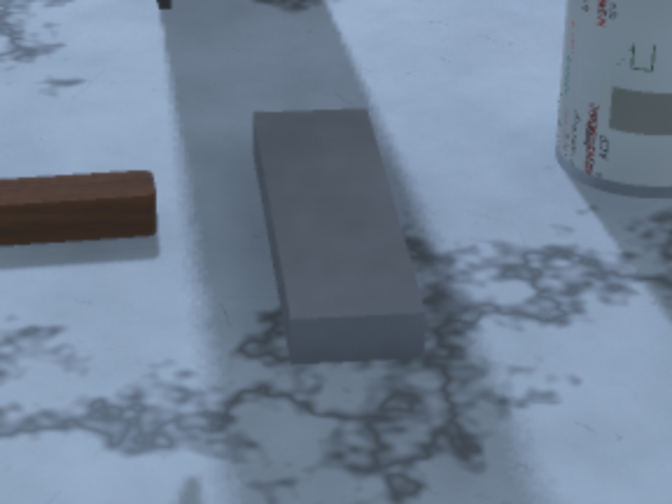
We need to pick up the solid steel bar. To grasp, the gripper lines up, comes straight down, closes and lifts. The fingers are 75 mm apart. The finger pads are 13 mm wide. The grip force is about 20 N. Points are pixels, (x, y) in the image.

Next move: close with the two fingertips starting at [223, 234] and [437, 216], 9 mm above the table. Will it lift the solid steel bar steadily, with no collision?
Yes
